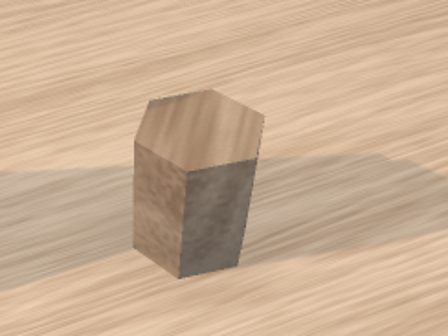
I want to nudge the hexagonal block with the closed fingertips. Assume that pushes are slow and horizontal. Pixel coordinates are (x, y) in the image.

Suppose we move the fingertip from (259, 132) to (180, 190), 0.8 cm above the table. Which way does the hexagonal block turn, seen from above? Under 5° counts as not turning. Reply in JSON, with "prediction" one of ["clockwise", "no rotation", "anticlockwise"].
{"prediction": "anticlockwise"}

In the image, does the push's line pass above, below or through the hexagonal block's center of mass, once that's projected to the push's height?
Above it

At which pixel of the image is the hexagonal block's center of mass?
(194, 185)

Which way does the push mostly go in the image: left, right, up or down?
left
